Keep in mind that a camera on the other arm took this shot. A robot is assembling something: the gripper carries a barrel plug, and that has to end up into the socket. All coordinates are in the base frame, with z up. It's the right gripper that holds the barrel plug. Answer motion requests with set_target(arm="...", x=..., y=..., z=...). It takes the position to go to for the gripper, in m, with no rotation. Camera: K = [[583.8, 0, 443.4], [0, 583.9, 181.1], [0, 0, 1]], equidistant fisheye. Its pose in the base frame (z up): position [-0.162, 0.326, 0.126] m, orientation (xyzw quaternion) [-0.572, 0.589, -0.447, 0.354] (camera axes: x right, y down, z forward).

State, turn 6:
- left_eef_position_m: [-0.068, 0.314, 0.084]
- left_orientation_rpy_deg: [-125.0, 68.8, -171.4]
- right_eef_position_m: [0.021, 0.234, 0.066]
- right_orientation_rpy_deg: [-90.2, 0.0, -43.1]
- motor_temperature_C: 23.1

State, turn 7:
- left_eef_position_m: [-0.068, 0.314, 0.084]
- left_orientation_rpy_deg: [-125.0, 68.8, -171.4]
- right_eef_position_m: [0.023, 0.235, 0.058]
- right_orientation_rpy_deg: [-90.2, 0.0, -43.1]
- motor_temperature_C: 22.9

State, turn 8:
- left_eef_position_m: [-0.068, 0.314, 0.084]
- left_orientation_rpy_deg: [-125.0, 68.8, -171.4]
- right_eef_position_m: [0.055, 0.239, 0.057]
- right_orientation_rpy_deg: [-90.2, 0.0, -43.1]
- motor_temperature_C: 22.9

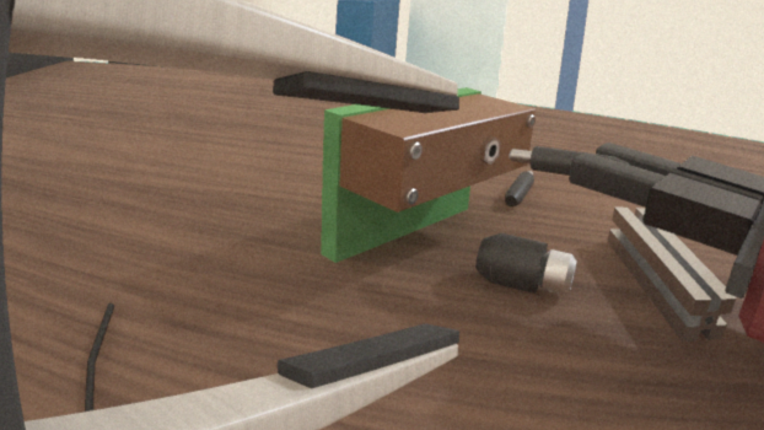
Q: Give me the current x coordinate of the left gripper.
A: -0.068

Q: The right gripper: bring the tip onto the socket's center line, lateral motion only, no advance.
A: set_target(arm="right", x=0.053, y=0.241, z=0.057)

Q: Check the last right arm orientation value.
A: [-90.2, 0.0, -43.1]
